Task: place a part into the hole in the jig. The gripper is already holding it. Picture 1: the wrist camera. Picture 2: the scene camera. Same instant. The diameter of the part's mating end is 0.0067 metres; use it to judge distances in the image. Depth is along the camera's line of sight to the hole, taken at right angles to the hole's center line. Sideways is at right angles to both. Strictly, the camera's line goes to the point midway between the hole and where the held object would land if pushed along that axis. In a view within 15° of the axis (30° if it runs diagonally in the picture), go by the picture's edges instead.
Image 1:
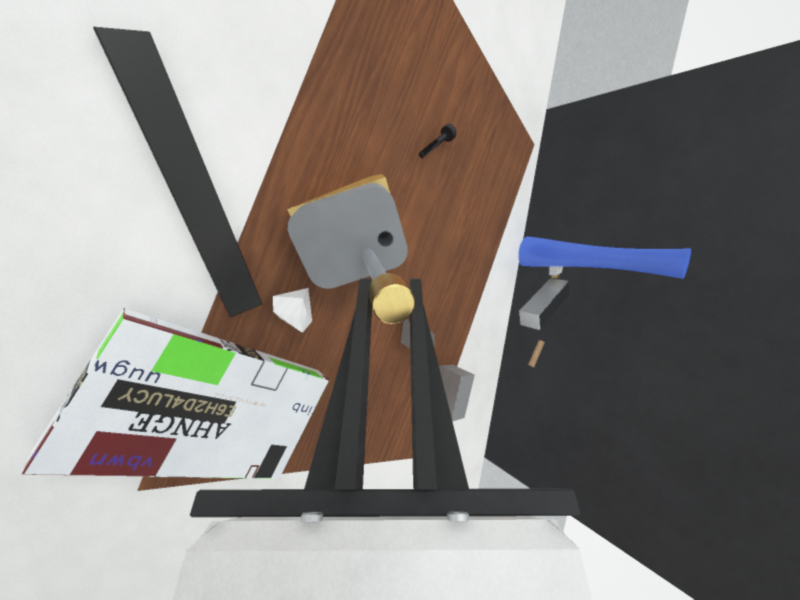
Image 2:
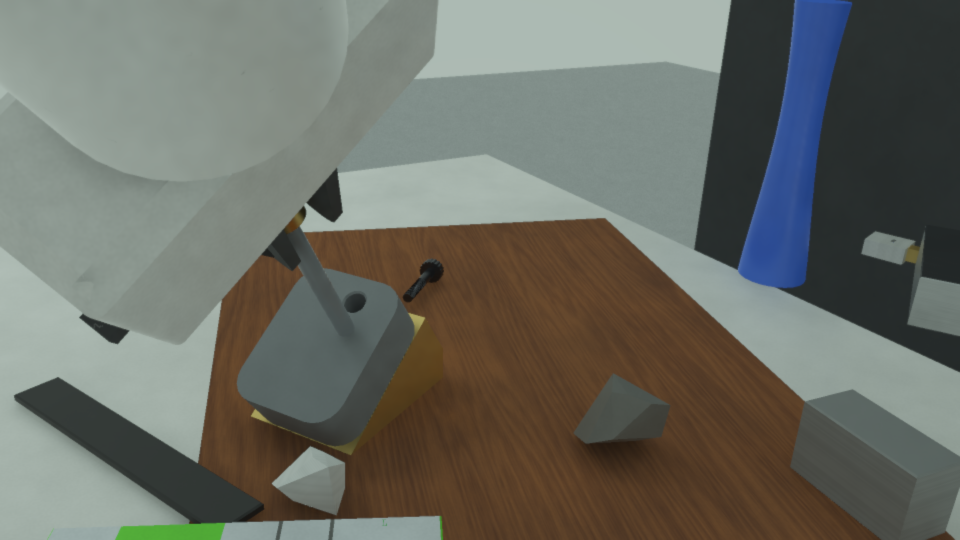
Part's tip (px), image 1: [367, 254]
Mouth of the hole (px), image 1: [385, 239]
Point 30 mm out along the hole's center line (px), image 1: [391, 256]
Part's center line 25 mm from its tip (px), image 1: [374, 267]
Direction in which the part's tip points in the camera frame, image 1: [-0.23, -0.39, 0.89]
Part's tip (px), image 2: [345, 328]
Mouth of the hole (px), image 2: [354, 302]
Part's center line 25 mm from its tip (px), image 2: [320, 283]
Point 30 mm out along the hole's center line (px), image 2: [321, 254]
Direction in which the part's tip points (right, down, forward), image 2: [0.22, 0.65, 0.72]
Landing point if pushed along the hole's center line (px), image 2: [347, 331]
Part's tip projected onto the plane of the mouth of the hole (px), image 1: [367, 253]
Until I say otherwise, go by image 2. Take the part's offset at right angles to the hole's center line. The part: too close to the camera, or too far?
Too close
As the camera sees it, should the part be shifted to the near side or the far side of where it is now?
the far side
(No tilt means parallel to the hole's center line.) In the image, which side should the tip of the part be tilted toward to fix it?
Right
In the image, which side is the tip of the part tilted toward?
Left
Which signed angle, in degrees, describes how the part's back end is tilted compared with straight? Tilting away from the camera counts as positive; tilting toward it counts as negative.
+4.3°
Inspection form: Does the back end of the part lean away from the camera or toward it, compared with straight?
The back end leans 4.3° away from the camera.
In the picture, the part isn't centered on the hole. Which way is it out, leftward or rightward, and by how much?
Leftward, 8.0 mm
